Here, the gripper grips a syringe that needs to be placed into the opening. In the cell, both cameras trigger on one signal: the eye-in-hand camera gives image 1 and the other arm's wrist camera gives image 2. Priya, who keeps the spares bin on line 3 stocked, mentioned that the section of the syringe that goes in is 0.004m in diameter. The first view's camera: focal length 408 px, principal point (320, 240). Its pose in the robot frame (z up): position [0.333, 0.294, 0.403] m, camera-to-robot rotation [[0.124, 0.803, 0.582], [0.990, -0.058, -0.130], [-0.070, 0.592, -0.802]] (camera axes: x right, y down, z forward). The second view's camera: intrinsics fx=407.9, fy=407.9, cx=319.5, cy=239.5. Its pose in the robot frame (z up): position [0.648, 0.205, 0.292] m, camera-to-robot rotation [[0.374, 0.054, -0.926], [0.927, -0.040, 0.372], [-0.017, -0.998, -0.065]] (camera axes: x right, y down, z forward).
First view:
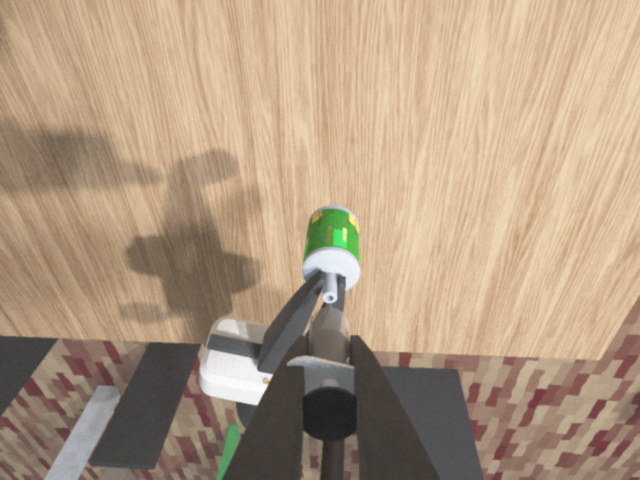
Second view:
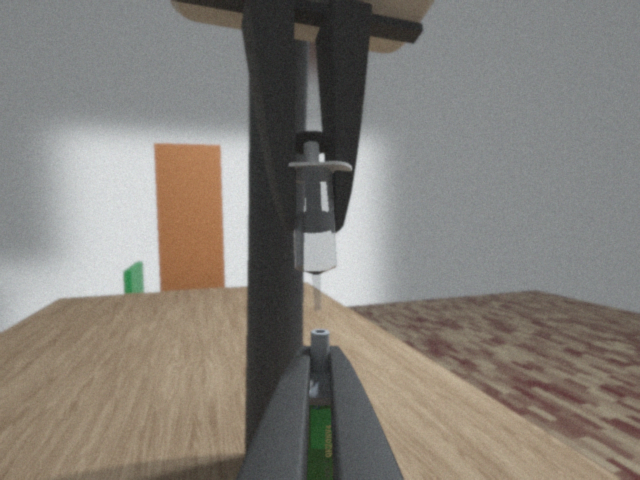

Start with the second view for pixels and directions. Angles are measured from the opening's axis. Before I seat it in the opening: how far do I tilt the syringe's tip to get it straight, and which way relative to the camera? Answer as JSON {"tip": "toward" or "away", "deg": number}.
{"tip": "away", "deg": 18}
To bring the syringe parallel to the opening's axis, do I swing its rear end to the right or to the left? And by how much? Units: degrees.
right, 2°
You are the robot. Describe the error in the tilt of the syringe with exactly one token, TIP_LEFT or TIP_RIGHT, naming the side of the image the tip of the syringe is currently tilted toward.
TIP_RIGHT
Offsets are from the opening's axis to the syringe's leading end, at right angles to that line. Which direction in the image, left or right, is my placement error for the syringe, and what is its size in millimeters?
Left, 0.9 mm
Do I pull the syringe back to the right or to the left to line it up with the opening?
right
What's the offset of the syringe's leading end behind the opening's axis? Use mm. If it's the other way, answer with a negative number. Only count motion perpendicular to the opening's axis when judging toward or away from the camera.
+2.7
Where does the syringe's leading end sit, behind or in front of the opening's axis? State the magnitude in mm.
behind, 2.7 mm
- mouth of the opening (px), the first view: (329, 298)
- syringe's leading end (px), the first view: (328, 305)
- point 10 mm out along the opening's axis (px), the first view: (328, 311)
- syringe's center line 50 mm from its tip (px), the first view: (329, 363)
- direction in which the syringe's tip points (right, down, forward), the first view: [0.01, -0.32, 0.95]
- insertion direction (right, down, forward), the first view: [0.06, -0.60, 0.80]
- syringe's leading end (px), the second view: (317, 310)
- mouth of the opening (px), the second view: (320, 331)
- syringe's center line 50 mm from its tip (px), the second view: (313, 201)
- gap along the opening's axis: 8.2 mm
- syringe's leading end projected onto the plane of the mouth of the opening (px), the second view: (317, 329)
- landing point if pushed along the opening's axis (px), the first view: (329, 294)
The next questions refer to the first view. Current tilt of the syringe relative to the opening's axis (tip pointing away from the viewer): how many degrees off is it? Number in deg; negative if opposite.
+18
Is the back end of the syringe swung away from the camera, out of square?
No
